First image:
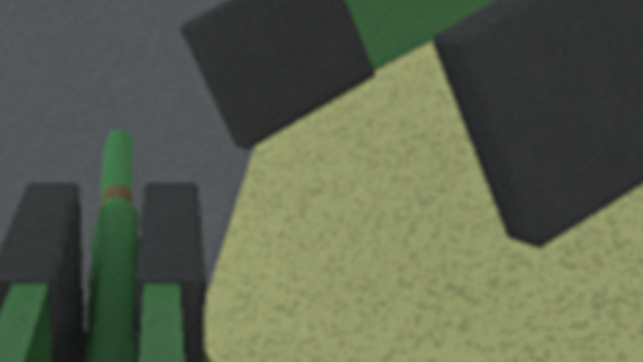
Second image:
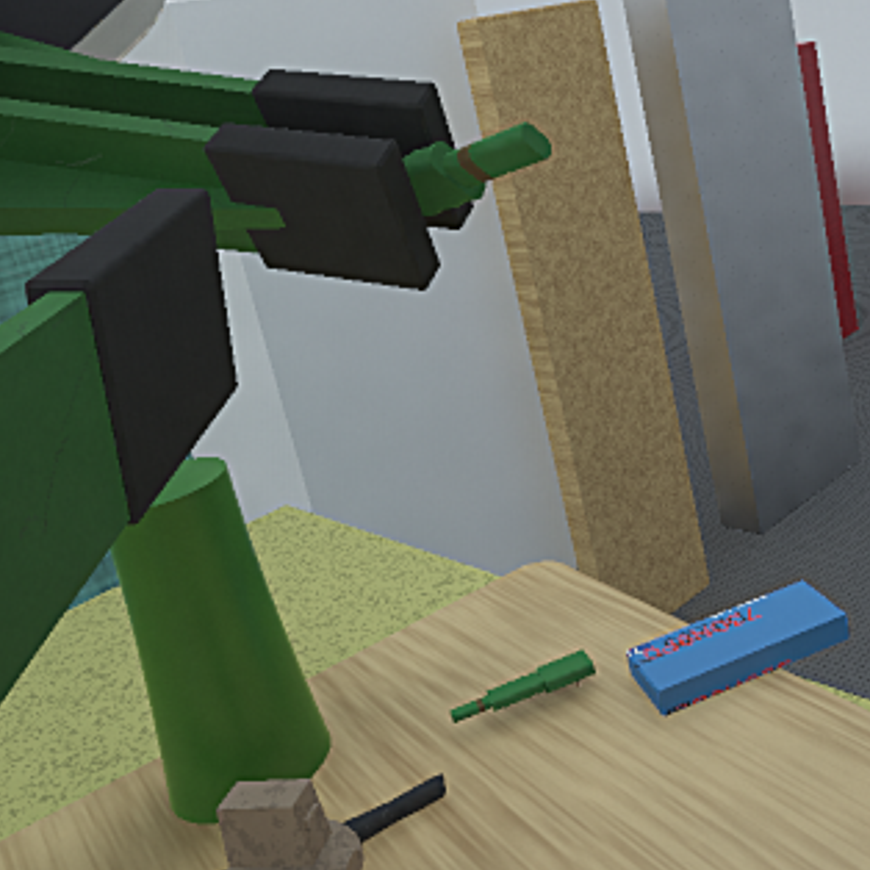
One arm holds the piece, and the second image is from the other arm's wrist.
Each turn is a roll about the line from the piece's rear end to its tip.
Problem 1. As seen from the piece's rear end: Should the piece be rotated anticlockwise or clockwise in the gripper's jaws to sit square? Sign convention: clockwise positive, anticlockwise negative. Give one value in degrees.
-13
